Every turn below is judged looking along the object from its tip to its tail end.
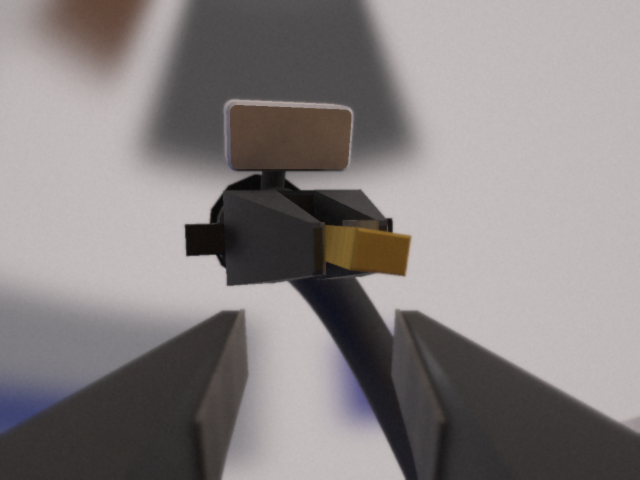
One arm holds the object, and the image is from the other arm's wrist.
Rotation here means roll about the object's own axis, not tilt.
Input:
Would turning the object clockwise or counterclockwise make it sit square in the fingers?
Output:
counterclockwise
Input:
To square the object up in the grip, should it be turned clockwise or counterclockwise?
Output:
counterclockwise
